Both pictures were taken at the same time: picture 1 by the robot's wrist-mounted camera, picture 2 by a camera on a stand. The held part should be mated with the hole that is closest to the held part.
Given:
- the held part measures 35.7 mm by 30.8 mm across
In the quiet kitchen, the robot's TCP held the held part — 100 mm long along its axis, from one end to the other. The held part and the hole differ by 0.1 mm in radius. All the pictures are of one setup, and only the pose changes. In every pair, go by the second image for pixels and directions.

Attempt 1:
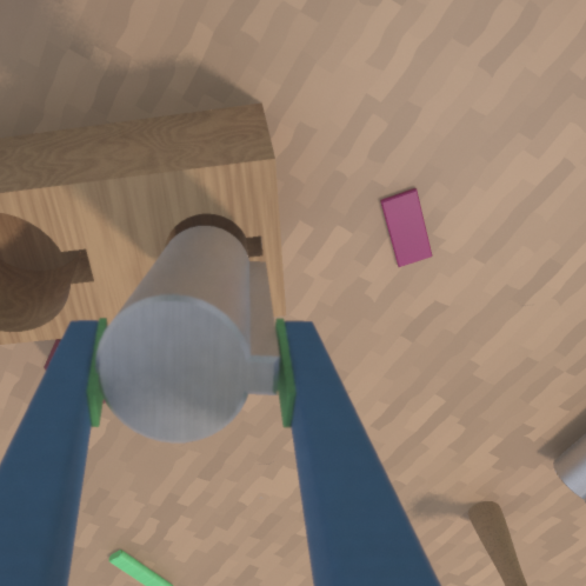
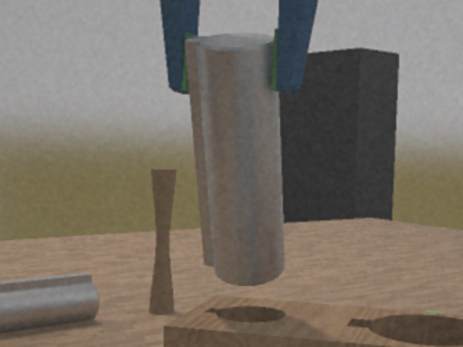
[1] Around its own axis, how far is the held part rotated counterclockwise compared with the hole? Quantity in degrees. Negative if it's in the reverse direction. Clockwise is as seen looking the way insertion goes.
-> -8

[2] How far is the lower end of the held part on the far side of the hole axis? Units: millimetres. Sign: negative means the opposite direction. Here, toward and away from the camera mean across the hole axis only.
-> -3.9

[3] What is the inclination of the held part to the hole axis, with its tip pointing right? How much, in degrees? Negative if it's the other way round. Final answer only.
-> 4

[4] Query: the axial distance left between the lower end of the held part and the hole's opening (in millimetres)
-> 20.5

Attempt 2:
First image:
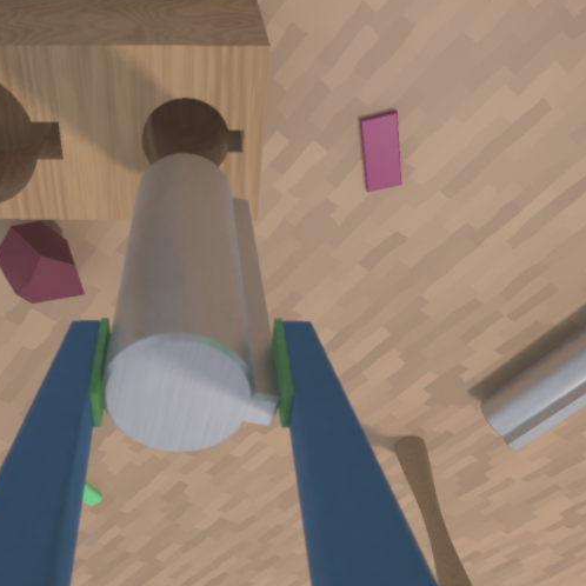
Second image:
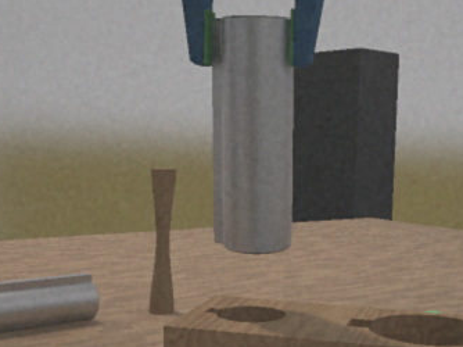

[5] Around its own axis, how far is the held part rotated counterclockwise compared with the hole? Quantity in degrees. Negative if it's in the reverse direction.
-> -11

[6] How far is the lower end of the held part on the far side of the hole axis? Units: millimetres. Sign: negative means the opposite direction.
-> 6.2

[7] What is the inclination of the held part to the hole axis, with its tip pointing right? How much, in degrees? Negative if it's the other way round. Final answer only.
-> 2

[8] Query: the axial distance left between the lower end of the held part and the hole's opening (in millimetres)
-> 29.4

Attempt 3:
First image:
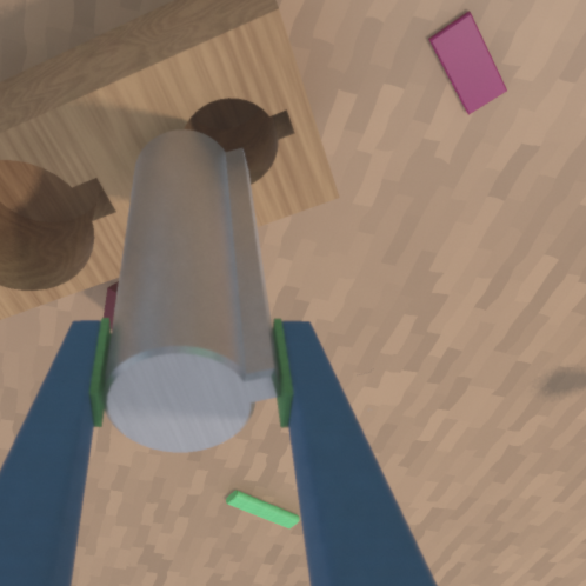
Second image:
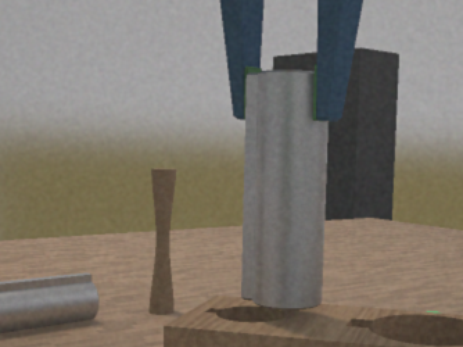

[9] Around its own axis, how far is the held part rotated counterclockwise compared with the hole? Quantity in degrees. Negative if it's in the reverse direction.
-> -7

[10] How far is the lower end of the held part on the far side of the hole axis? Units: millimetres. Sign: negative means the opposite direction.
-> -3.8

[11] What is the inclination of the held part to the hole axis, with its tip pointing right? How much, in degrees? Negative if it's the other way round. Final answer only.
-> 0

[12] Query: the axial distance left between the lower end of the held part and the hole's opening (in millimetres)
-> 6.2

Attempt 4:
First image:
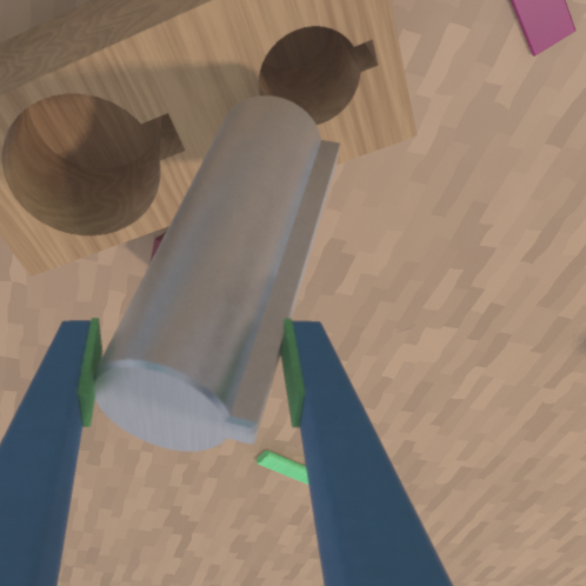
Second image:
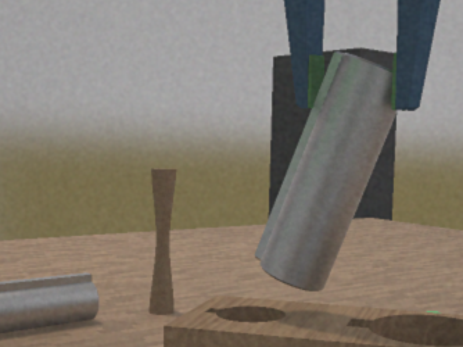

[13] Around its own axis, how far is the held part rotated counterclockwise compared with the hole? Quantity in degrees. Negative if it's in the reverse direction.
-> -23

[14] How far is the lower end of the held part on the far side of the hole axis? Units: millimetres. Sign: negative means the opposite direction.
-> 2.0

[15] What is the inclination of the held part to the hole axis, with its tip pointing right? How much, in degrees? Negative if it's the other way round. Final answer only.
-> -20

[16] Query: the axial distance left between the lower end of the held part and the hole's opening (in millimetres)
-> 16.6

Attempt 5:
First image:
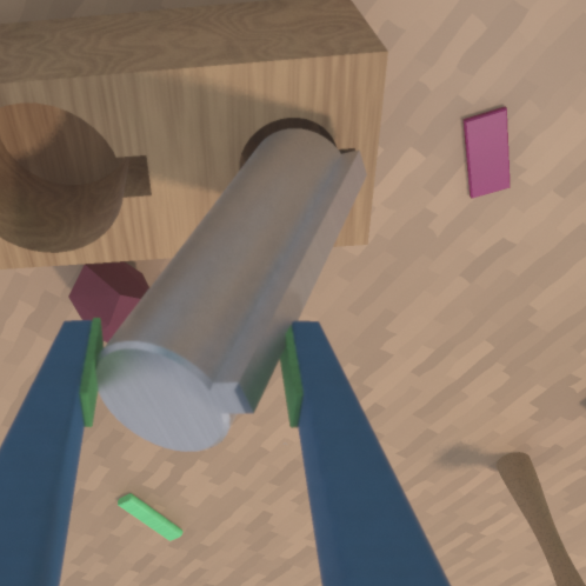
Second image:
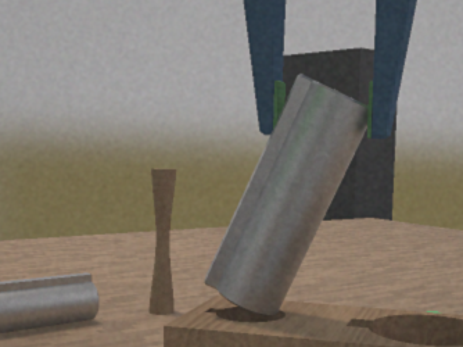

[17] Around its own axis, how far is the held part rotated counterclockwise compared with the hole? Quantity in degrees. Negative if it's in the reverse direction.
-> 20

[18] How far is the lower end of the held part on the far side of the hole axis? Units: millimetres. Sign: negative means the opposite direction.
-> 1.1

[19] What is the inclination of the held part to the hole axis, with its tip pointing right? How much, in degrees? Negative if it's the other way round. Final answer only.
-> -23

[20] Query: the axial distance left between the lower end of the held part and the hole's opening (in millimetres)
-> 6.4

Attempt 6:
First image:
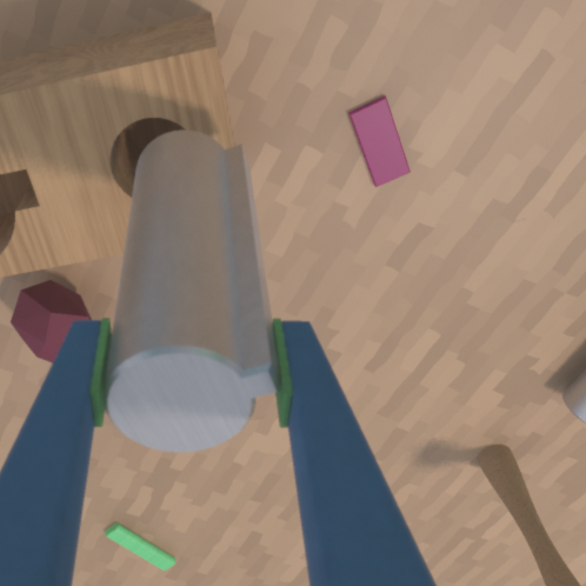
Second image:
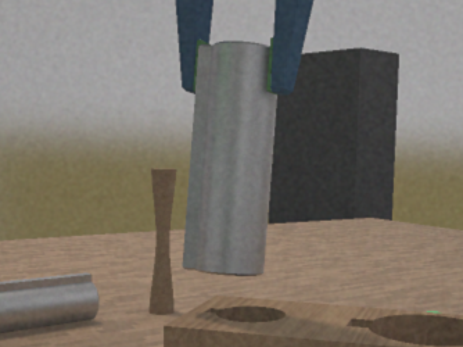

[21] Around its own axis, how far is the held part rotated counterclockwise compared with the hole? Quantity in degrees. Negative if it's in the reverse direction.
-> 9

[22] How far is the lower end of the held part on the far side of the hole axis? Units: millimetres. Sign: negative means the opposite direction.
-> 2.6

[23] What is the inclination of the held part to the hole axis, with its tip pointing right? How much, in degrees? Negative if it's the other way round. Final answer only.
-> -3

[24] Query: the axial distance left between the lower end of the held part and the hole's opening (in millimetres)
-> 18.0
